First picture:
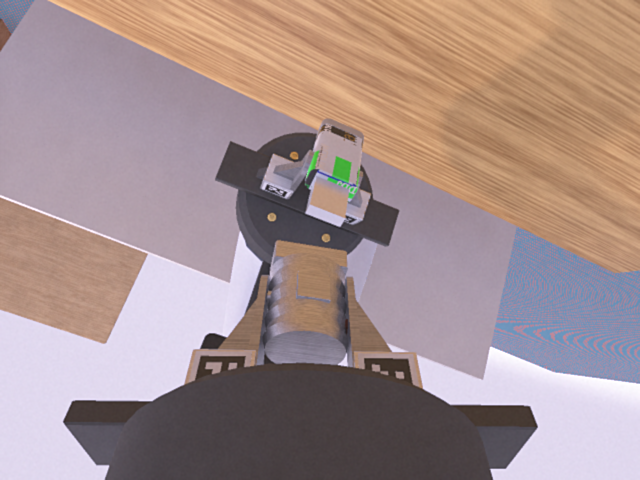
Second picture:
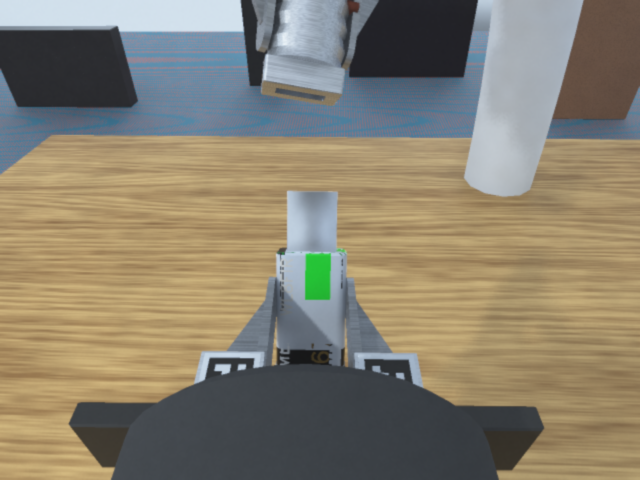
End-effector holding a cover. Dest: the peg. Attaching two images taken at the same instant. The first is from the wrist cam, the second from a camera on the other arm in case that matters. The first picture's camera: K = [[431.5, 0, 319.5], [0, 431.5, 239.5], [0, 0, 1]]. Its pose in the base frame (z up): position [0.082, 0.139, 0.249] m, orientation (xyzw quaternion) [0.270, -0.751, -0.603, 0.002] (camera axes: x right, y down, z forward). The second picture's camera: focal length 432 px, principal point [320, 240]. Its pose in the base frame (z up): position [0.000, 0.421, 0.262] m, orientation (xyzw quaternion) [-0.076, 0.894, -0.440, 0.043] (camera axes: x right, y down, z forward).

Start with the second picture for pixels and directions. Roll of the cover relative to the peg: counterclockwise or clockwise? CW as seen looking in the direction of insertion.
Counterclockwise
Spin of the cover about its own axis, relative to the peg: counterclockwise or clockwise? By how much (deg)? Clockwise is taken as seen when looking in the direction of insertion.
Counterclockwise, 10 degrees
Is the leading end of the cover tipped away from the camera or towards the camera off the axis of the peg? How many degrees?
Towards, 7 degrees
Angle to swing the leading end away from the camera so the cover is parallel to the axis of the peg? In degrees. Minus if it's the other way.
7
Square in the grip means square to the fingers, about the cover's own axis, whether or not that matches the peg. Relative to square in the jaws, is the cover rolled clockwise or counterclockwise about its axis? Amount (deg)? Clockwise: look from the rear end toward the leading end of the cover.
Clockwise, 11 degrees
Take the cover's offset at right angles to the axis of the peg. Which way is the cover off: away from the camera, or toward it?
away
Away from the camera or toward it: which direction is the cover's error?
Away from the camera.
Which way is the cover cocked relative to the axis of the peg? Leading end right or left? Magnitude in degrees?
Left, 6 degrees
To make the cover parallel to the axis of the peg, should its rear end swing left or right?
Left
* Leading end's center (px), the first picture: [308, 260]
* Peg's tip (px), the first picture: [325, 215]
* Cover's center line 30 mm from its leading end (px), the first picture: [306, 327]
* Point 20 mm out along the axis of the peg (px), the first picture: [318, 250]
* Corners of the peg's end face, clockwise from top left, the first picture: [309, 204], [345, 218], [340, 226], [305, 213]
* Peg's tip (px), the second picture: [312, 191]
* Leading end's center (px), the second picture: [300, 94]
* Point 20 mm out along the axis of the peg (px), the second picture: [313, 128]
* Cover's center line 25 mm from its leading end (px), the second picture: [309, 18]
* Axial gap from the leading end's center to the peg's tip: 31.4 mm
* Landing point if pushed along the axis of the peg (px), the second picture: [299, 190]
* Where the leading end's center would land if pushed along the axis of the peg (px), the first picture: [320, 203]
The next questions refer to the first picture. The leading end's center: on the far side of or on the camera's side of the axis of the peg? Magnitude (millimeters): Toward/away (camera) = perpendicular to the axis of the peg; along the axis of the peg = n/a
Camera's side, 6.0 mm
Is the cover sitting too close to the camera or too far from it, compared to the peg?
Too close
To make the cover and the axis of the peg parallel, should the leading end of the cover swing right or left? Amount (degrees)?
Right, 7 degrees
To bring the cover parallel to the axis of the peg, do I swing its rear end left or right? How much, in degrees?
Left, 7 degrees
